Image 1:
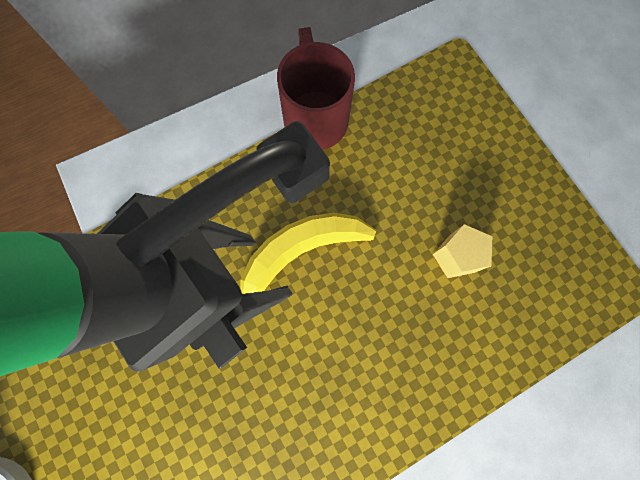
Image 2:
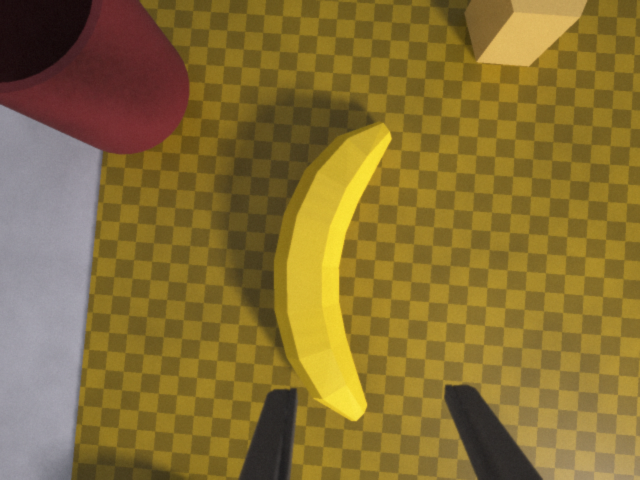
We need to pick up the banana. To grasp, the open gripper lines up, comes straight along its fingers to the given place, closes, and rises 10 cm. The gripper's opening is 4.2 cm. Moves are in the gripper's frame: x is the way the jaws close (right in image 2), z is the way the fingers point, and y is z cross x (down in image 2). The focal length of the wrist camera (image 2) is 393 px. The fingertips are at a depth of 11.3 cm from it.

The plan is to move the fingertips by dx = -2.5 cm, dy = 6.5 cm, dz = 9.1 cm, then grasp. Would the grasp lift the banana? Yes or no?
No
